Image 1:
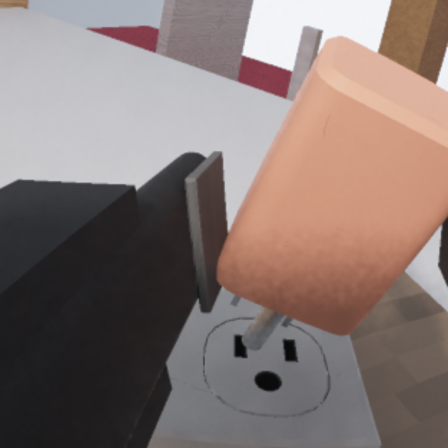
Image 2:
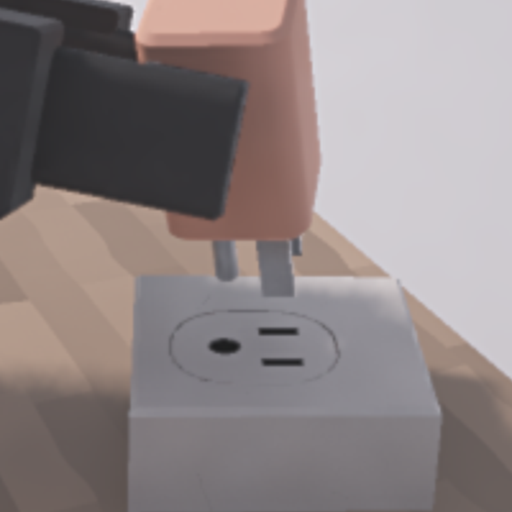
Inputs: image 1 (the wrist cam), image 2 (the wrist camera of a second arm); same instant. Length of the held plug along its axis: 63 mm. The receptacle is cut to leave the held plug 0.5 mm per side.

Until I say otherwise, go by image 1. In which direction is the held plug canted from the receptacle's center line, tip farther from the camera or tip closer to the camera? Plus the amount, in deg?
Farther, 6.7°
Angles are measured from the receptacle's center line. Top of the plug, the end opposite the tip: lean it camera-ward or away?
Away
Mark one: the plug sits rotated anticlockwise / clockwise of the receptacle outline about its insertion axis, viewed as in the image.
clockwise
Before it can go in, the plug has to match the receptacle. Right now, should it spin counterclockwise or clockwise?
counterclockwise
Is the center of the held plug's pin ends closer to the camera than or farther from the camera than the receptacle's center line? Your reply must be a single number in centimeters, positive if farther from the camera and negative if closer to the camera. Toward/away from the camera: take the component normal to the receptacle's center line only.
-0.07
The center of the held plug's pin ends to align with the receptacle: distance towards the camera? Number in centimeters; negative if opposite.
-0.07
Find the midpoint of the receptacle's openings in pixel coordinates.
(266,363)
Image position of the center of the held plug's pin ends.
(256,323)
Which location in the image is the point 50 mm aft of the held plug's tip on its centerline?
(366,151)
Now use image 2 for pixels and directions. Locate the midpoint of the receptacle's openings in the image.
(254,346)
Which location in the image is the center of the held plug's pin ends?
(257,275)
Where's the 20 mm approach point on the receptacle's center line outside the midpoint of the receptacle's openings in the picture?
(259,254)
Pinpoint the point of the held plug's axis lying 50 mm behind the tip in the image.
(229,59)
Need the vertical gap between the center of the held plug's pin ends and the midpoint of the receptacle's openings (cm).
1.33 cm
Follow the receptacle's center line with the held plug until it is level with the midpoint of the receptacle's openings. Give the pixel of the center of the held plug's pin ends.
(254,335)
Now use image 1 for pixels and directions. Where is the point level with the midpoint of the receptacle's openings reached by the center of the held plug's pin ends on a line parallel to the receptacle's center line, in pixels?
(248,360)
